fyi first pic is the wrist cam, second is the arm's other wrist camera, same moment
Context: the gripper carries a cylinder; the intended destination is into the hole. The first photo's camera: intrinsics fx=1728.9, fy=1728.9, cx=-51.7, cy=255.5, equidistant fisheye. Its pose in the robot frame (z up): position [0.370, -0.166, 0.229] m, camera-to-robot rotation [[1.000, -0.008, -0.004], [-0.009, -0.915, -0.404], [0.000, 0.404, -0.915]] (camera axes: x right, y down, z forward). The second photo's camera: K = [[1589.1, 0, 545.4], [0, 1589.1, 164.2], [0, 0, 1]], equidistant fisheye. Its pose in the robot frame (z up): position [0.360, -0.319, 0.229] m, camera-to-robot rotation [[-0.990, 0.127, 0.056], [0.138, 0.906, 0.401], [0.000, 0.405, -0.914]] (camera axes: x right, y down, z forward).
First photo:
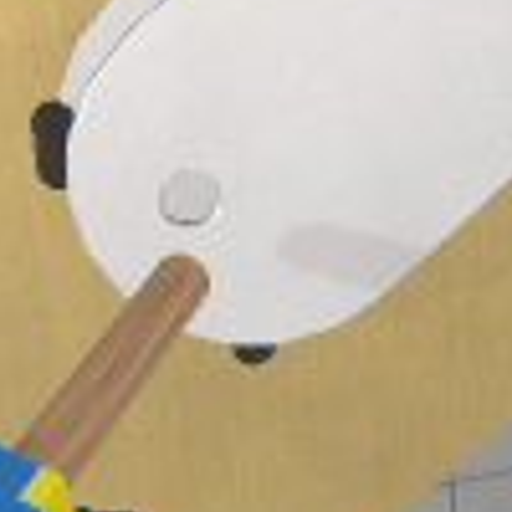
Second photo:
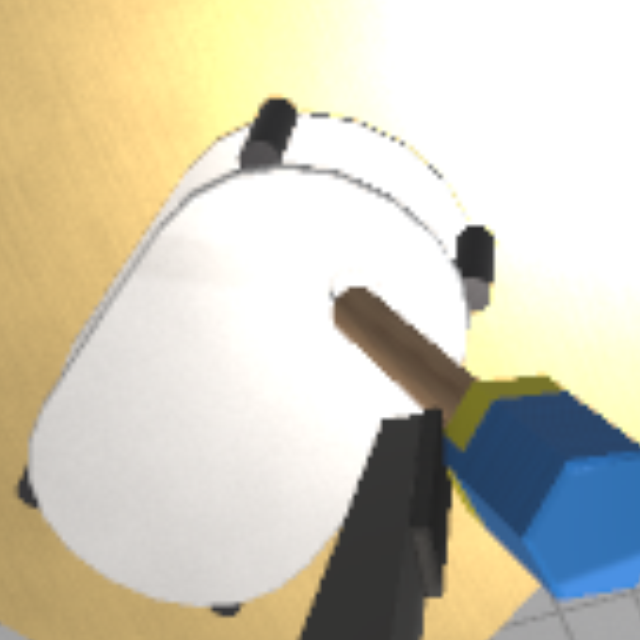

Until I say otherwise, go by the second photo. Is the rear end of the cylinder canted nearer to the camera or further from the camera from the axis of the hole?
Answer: nearer

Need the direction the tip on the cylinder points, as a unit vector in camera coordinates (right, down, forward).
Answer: [-0.44, -0.21, 0.88]

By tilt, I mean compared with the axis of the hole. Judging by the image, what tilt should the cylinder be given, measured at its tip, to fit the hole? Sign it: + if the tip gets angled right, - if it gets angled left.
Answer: 22.5°

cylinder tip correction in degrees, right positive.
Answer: 22.5

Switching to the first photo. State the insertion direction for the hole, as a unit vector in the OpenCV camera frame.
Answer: [0.00, -0.40, 0.91]

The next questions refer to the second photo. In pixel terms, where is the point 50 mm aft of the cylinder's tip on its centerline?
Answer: (551, 481)

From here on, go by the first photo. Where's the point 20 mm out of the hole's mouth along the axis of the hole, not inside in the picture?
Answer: (217, 280)

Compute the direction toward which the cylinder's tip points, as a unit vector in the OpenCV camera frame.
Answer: [0.45, -0.45, 0.77]

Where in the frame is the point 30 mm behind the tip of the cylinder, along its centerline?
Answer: (62, 440)

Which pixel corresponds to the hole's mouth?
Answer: (190, 200)

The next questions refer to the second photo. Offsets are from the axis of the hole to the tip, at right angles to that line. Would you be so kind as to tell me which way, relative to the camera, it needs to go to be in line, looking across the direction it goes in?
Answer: Away from the camera

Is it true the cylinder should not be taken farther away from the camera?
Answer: No

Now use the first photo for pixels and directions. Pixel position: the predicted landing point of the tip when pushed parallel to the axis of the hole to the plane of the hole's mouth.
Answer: (171, 233)

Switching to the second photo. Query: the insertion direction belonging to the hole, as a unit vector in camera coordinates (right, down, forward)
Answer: [0.00, -0.40, 0.91]

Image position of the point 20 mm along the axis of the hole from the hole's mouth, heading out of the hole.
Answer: (335, 381)

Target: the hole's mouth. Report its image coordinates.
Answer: (355, 292)

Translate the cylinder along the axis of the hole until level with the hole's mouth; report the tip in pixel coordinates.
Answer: (364, 263)

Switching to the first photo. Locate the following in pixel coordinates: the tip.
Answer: (184, 277)

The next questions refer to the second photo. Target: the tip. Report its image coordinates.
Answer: (354, 309)

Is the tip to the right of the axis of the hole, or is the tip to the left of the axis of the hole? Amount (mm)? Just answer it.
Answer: right, 0.3 mm
